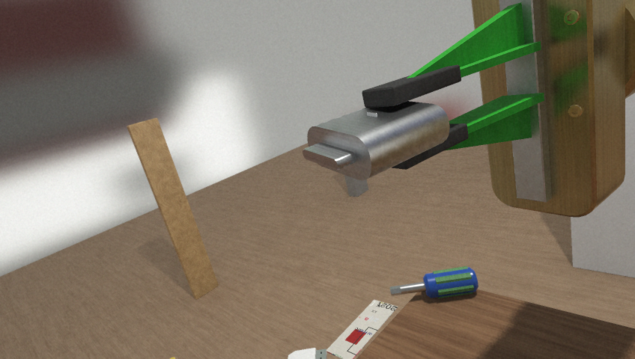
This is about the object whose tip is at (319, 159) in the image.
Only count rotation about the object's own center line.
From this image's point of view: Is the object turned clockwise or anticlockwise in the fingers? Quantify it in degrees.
8.8° clockwise
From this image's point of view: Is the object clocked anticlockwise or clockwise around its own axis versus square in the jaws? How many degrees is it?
8.8° clockwise
